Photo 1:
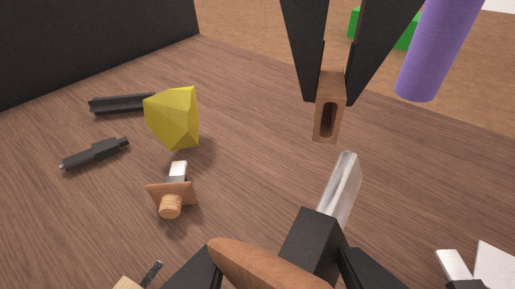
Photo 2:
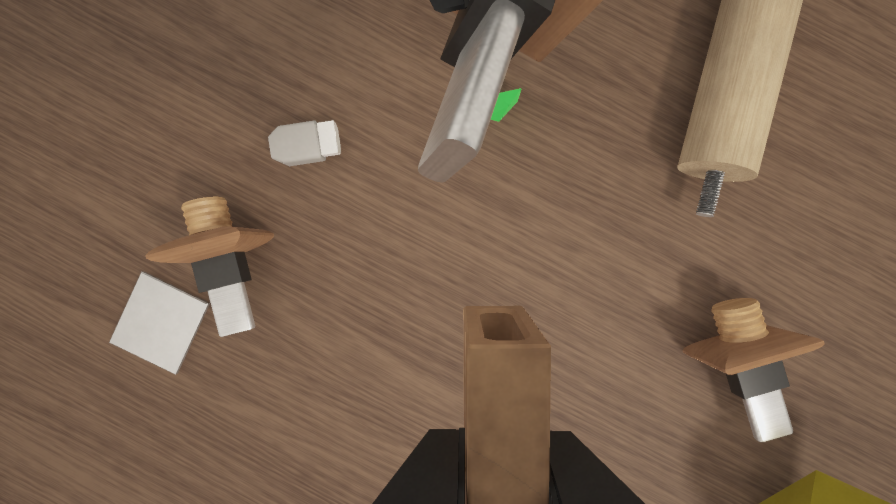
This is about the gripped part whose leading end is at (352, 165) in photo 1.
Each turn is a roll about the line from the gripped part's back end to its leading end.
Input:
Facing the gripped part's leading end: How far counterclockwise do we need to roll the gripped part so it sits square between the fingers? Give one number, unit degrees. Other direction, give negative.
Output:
+27
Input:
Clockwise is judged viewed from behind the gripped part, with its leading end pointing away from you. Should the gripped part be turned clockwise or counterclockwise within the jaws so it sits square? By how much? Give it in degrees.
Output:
clockwise, 27 deg
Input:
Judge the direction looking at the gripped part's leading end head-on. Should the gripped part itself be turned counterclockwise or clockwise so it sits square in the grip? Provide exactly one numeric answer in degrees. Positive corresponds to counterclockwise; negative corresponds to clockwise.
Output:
+27
